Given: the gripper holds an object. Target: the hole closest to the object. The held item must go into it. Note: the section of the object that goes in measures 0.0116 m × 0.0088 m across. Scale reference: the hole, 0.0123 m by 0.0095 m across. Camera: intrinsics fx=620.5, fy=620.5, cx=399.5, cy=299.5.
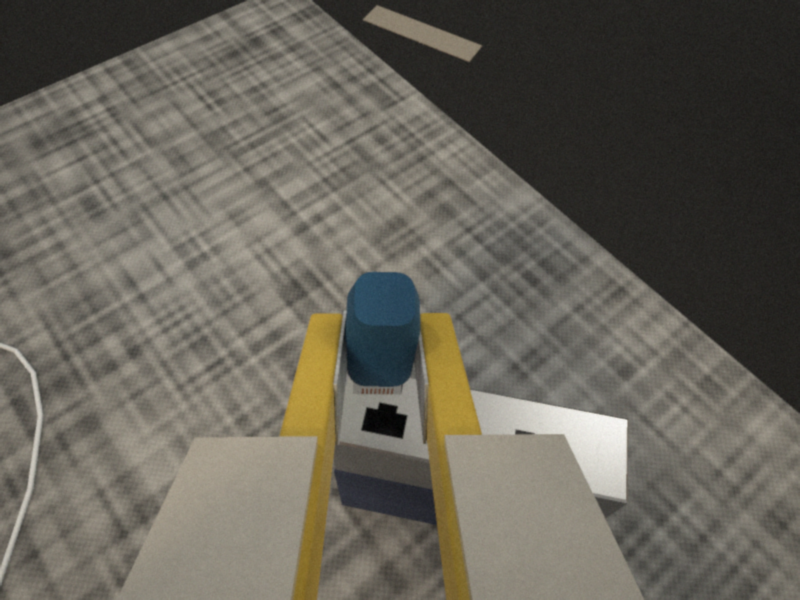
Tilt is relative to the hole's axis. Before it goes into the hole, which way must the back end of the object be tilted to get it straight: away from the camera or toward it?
The back end must be tilted 1.7° away from the camera.
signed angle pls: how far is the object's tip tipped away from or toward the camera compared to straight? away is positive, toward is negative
+1.7°
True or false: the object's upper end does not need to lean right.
true
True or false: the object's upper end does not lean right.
false
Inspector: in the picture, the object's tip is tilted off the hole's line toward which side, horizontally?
Left
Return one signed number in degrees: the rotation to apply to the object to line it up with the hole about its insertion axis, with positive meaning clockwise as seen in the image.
12.3
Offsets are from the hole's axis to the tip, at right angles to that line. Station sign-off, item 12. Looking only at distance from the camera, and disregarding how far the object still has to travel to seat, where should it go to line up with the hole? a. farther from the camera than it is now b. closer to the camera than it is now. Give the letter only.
a
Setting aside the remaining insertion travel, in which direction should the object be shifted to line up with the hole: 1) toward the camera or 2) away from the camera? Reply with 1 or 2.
2
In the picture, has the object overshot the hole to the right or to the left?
It has overshot to the left.
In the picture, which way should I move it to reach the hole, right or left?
right
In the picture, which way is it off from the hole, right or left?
left
